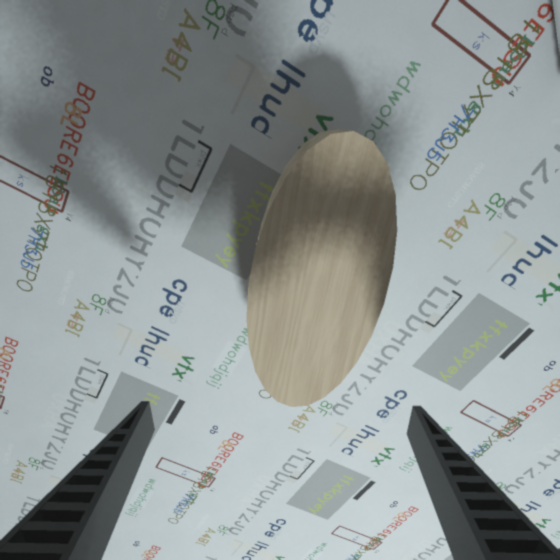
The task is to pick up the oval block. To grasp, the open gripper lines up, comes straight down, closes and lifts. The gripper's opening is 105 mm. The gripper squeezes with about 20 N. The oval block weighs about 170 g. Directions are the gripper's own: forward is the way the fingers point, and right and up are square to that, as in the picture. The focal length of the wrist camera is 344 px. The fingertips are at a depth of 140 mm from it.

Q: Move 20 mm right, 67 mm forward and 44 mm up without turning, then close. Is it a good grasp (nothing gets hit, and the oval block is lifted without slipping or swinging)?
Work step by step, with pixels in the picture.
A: Open fingertips: [221, 257] and [418, 259]
Their height above the table: 11 mm
Way in: clear.
The fingers overlap it by 31 mm from their tips.
Width at the pads: 64 mm
Once gripped, the pads press on it head-on.
Weight: about 170 g
Center of mass: [313, 275], 6 mm horizontally from the middle of where it's gripped
The pads can hold that.
Answer: Yes.

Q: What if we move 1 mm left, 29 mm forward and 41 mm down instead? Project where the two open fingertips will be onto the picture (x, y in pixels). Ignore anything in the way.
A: [180, 431] and [376, 434]
